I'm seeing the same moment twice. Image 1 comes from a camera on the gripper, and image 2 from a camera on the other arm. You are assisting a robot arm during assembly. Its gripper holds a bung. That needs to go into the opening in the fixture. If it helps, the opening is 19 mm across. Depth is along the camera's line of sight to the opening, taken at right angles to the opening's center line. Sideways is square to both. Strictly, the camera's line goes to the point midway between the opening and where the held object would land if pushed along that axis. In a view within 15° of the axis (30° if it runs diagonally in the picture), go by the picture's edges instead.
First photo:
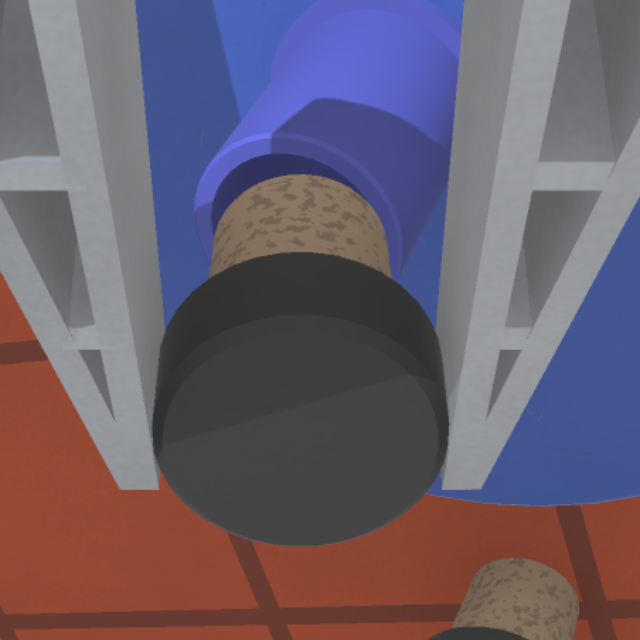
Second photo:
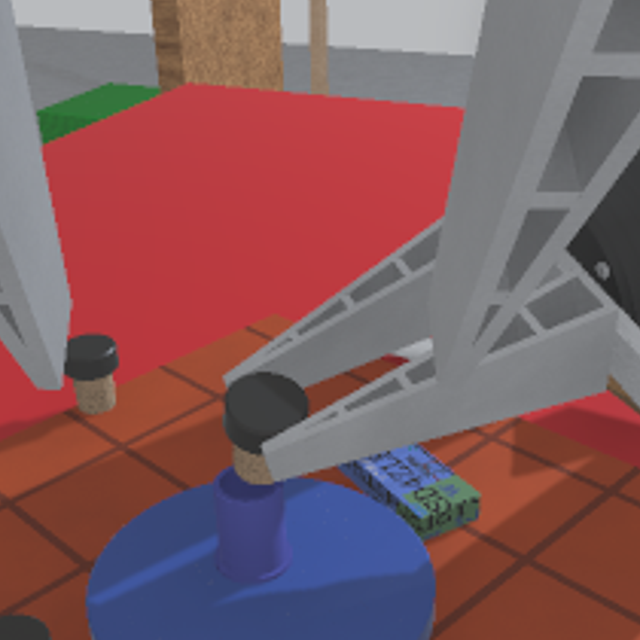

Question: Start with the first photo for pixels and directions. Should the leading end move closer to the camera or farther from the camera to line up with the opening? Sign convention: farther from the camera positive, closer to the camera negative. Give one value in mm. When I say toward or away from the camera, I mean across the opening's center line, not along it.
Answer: 5
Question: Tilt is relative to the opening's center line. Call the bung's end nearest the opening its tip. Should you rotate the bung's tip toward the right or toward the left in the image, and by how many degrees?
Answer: Toward the right, 16.7°
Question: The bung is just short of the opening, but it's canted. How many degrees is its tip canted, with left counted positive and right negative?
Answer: +16.7°
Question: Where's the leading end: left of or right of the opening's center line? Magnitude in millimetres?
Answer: Right, 1 mm
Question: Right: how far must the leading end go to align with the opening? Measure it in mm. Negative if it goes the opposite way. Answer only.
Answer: -1
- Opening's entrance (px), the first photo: x=295, y=235
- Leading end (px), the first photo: x=300, y=251
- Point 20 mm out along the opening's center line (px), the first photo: x=229, y=340
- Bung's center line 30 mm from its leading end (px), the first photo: x=300, y=441
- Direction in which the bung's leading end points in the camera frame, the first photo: [-0.01, -0.67, 0.74]
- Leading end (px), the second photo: x=260, y=463
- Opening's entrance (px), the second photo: x=247, y=481
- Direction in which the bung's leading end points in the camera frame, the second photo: [-0.07, 0.66, 0.75]
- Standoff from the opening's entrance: 8 mm
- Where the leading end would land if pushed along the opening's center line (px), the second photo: x=261, y=483
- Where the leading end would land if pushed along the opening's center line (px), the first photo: x=324, y=211
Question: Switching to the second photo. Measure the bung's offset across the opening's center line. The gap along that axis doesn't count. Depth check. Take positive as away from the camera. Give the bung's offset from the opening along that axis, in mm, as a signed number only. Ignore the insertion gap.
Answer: -2
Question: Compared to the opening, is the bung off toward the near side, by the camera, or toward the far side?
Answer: Toward the near side, 2 mm.
